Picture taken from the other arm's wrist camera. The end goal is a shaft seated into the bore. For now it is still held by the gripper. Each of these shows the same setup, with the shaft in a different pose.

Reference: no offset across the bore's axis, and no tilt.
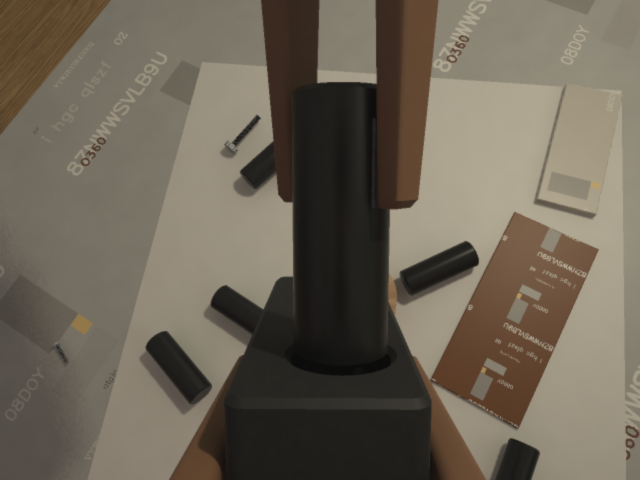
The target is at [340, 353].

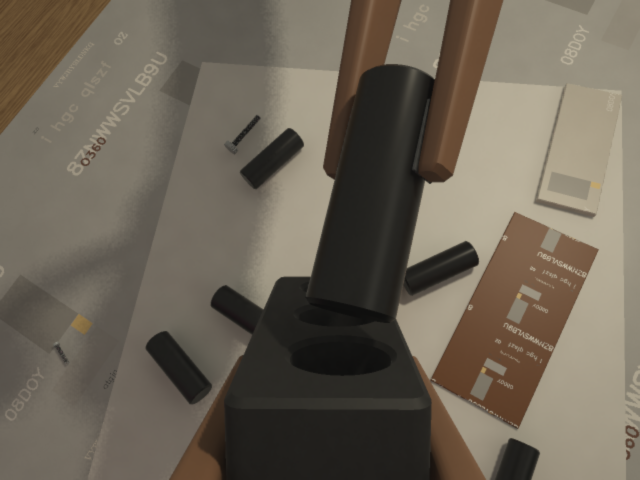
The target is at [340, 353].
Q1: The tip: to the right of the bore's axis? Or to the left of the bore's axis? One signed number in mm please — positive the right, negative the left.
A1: +2
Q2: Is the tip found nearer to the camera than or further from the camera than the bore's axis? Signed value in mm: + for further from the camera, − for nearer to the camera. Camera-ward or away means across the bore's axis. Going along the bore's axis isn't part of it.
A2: +2
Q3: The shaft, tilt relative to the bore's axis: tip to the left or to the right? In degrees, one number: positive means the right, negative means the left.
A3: -12.8

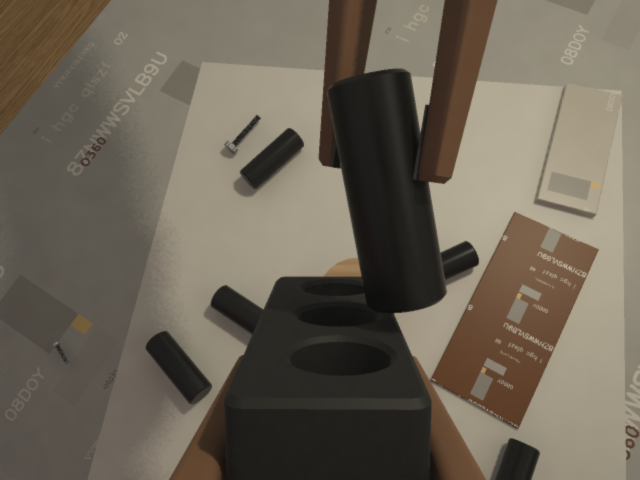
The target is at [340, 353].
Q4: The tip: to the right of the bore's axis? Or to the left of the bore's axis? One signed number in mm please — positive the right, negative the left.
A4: +15
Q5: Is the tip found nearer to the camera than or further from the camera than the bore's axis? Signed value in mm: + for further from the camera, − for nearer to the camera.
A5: +21
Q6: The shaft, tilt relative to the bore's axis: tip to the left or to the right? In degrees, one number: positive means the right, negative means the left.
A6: +10.9

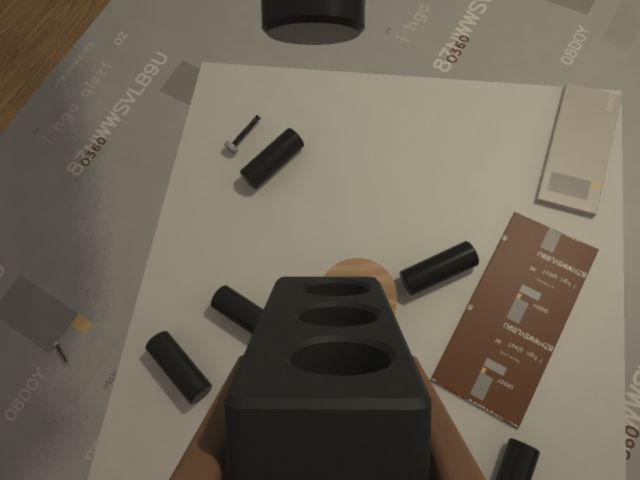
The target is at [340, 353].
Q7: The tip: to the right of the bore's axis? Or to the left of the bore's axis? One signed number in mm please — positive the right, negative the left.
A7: -5
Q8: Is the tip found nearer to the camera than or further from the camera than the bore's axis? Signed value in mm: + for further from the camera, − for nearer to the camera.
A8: -1
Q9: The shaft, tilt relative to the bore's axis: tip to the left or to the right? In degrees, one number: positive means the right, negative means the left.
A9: 0.0

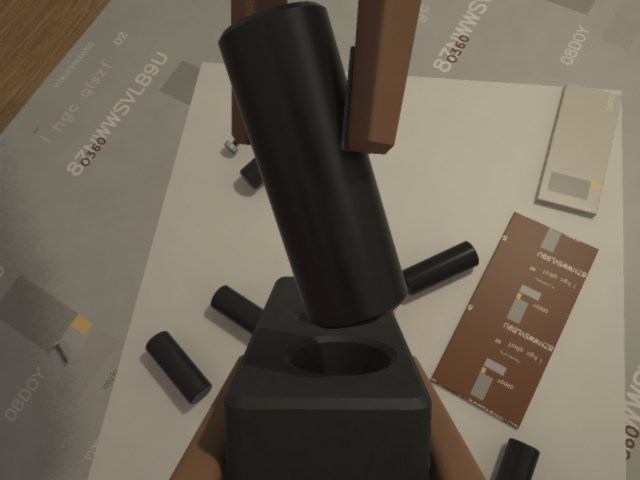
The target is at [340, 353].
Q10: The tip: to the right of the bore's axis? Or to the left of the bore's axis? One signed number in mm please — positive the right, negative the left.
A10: +4
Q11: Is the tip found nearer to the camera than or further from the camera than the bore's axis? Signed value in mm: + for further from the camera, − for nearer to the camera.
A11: -9
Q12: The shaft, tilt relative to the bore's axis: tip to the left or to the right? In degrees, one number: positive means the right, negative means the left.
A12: +16.9

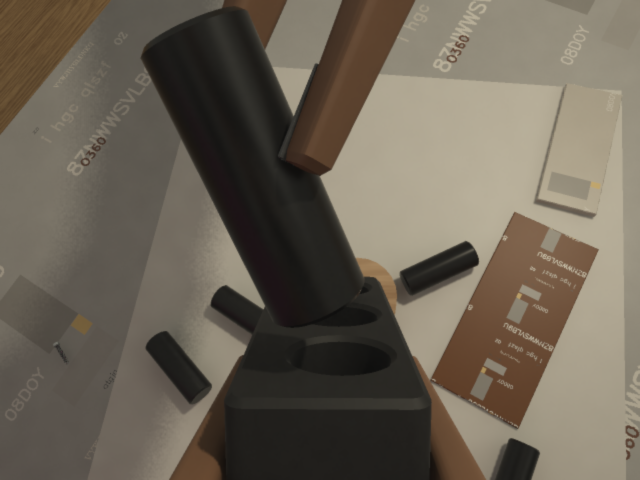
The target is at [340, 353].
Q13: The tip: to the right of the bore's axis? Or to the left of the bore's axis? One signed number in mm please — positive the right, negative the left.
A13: -4
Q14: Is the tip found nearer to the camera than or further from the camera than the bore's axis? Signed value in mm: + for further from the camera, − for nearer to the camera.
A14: -6
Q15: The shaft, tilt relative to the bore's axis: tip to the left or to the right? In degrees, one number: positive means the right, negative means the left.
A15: +23.2

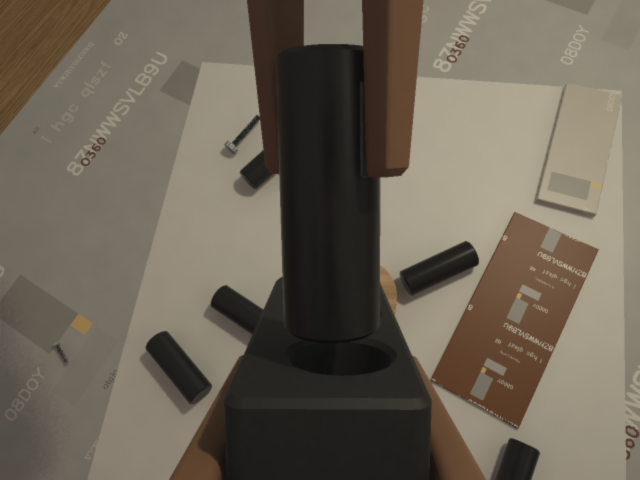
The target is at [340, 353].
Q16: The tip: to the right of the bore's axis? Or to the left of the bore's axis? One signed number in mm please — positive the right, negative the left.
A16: -2
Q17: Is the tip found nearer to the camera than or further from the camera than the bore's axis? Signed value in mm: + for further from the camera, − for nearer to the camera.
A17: -2
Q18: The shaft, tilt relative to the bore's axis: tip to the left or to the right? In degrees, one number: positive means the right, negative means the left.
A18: +0.9

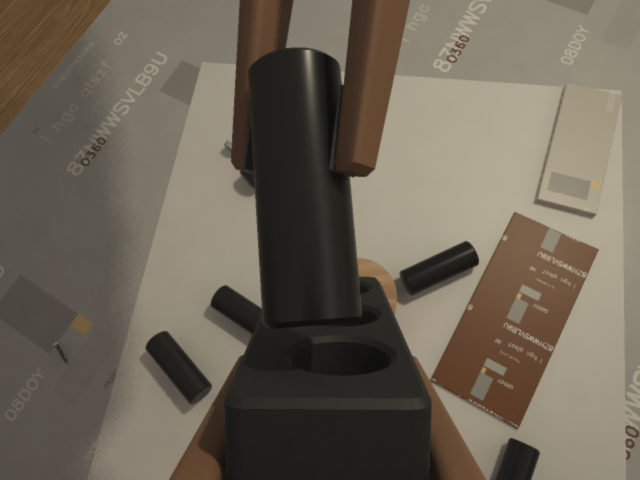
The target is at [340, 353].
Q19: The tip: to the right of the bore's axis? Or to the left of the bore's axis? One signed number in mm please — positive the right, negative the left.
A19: -6
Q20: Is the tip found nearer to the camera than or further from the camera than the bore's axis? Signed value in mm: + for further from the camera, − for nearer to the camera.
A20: -6
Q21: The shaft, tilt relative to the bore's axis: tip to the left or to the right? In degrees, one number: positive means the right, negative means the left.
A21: +4.5
